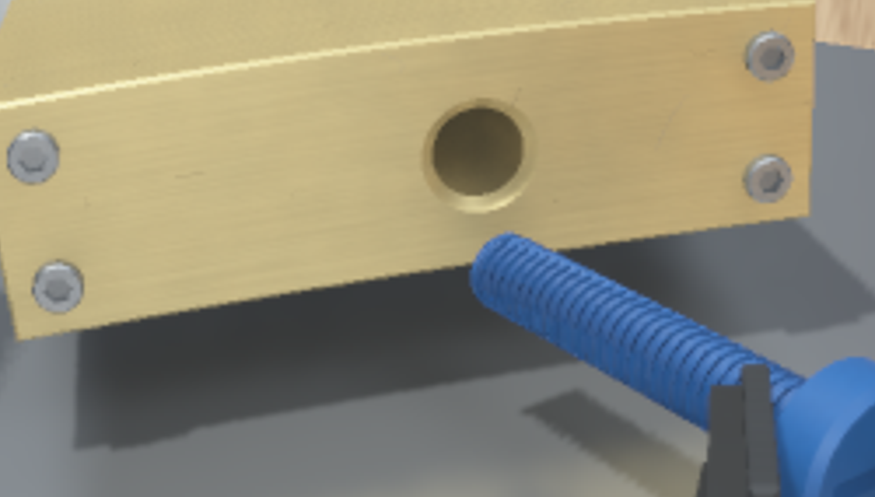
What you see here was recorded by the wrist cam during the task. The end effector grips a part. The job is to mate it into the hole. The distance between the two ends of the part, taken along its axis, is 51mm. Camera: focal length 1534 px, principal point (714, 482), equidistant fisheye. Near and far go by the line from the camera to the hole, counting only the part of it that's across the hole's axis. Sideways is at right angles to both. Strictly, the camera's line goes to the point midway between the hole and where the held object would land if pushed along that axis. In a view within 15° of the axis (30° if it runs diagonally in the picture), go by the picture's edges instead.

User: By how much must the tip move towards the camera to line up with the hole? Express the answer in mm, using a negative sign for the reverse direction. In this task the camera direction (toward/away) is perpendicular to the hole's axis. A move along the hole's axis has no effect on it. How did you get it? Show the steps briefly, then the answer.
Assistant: Tip at (501, 269), hole at (480, 155)
Gap along the axis ≈ 7.1 mm
Pushed straight in, it lands at (486, 243)
Its miss has a component of 77.9 px farther from the camera
Scale that way ≈ 8.96 px/mm
Offset = 77.9 / 8.96 = 8.7 mm
Answer: 8.7

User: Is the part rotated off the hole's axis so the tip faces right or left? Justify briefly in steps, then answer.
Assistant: Tip at (501, 269)
30 mm back along its center line: (699, 375)
If it were straight, that would be at (581, 408)
The difference has a component of 119.6 px right
At about 11.96 px/mm, that's 119.6 / 11.96 = 10.0 mm
Its rear end leans asin(10.0 / 30) = 19° that way, so its tip points left
Answer: Left

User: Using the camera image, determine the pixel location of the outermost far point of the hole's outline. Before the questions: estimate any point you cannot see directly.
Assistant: (502, 192)

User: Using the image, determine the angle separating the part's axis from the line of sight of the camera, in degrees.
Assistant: 39°

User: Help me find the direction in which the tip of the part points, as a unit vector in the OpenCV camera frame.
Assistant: [-0.66, -0.40, 0.64]

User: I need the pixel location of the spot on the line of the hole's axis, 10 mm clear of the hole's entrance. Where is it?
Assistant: (501, 188)

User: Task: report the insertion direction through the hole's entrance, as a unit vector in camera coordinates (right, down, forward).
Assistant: [-0.34, -0.50, 0.80]
